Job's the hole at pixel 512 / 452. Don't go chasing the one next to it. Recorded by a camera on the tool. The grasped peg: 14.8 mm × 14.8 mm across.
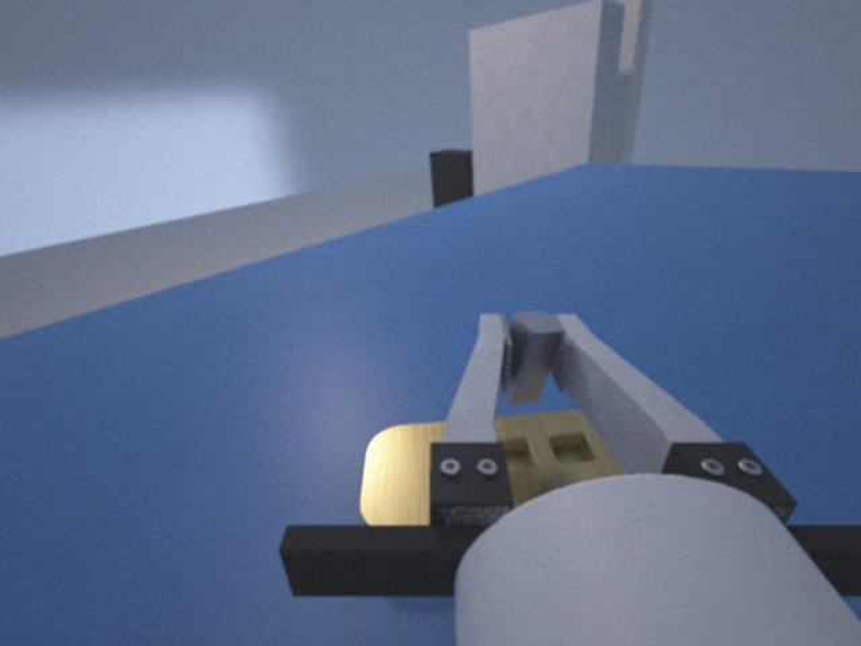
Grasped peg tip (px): [516, 390]
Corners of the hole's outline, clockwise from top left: [490, 440], [525, 437], [535, 465], [496, 468]
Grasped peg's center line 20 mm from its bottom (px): [529, 349]
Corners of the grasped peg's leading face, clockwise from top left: [492, 381], [522, 377], [542, 400], [510, 405]
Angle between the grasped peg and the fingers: 90 deg
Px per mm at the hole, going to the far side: 1.8
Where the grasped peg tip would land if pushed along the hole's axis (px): [515, 436]
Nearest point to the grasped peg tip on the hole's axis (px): [512, 405]
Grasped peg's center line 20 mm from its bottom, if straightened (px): [517, 348]
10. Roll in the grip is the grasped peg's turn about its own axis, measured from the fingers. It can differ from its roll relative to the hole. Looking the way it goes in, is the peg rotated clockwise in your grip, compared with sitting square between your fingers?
No
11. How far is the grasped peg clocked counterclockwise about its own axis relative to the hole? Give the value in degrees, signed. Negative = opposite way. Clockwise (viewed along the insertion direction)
+18
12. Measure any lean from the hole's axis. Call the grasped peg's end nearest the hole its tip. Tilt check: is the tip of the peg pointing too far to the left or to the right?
left
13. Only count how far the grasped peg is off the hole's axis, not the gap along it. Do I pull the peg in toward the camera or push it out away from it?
Pull it in toward the camera, 9 mm.
